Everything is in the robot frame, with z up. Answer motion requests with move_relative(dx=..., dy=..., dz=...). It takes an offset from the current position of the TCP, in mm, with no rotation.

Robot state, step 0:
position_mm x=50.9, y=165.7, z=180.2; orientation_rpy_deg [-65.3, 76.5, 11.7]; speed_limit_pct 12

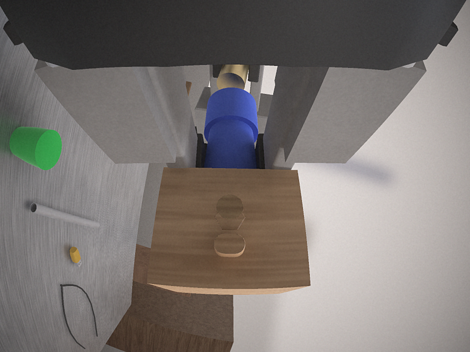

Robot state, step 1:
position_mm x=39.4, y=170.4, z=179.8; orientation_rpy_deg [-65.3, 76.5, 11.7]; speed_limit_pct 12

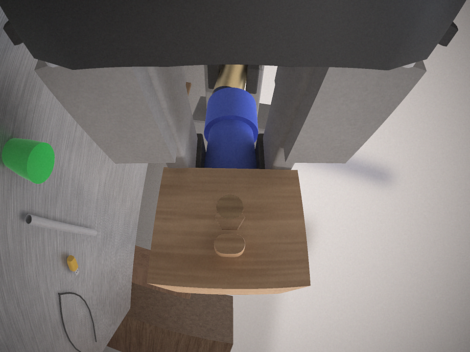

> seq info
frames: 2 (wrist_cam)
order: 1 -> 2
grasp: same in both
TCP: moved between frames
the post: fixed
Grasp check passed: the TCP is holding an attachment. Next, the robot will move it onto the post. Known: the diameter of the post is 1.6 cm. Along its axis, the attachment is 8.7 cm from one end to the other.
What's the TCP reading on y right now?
170.4 mm
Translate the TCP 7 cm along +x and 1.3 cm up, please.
move_relative(dx=70.0, dy=0.0, dz=13.0)
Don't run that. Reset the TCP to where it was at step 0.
move_relative(dx=11.5, dy=-4.7, dz=0.4)
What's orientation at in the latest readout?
[-65.3, 76.5, 11.7]
